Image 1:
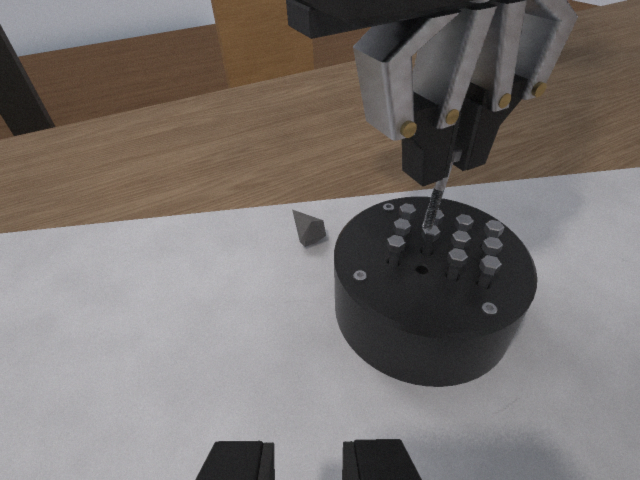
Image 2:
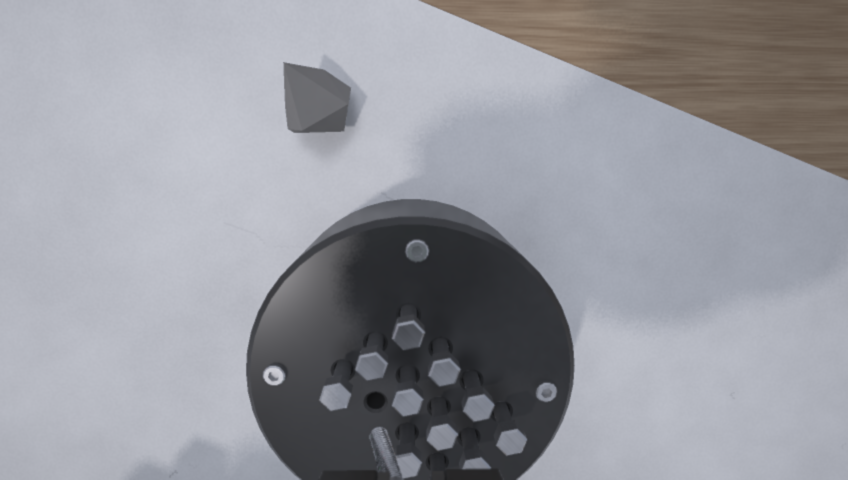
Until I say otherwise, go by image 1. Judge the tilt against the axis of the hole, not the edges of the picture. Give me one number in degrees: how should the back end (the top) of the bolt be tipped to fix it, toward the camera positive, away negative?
+13°
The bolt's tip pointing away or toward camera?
toward
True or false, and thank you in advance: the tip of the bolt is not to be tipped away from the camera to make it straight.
False
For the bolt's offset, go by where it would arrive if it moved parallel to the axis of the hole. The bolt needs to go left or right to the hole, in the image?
Right
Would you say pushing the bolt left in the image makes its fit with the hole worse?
Yes
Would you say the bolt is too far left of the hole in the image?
Yes
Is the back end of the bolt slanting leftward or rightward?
It slants rightward.
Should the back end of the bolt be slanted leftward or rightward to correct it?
It should be slanted leftward.
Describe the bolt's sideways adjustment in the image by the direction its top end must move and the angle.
Left, 6°
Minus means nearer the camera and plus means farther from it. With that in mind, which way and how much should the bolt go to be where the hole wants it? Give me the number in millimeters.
-4.1 mm
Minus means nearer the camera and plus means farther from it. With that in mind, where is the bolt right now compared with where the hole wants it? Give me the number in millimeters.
+4.1 mm
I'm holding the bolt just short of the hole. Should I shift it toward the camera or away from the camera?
I should shift it toward the camera.
